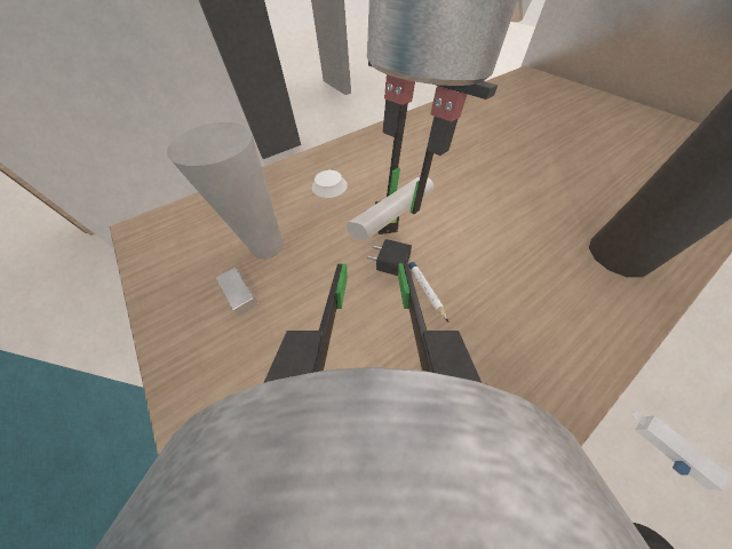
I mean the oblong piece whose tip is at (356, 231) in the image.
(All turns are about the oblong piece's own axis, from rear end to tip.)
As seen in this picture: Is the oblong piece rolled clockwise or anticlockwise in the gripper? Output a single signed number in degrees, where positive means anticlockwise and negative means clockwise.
19.7
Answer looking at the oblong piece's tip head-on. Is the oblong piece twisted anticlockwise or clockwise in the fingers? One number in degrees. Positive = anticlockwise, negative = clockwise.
19.7
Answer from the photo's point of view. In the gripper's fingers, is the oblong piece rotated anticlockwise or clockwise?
anticlockwise
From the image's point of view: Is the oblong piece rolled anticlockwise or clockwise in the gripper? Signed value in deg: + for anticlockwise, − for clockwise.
19.7
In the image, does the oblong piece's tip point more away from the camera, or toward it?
toward
